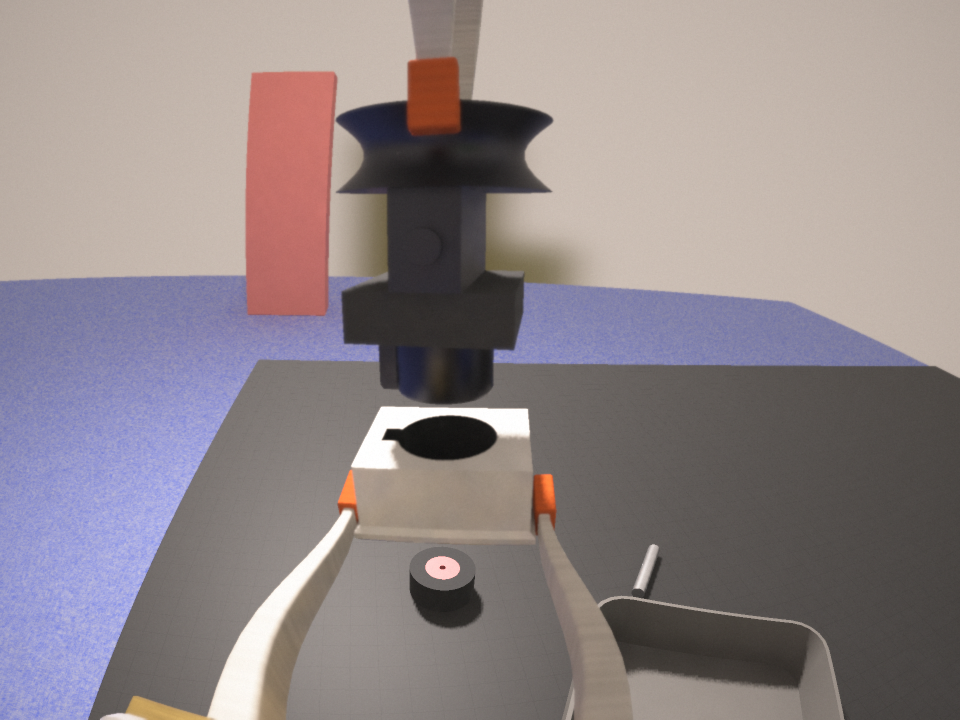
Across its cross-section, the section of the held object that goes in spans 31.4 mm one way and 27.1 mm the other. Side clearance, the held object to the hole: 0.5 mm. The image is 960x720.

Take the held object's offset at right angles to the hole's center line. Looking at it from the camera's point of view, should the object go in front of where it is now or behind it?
front

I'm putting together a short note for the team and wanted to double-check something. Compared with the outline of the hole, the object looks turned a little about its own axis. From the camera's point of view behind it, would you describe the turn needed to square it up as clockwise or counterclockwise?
Counterclockwise

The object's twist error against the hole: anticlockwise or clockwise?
The twist error is clockwise.

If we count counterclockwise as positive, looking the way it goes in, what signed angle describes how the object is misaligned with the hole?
-5°

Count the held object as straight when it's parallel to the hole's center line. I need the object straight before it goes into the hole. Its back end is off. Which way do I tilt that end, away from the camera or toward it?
Toward the camera.

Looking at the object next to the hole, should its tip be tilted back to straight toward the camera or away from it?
Its tip should be tilted back away from the camera.

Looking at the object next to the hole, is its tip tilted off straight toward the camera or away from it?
Its tip is tilted off toward the camera.
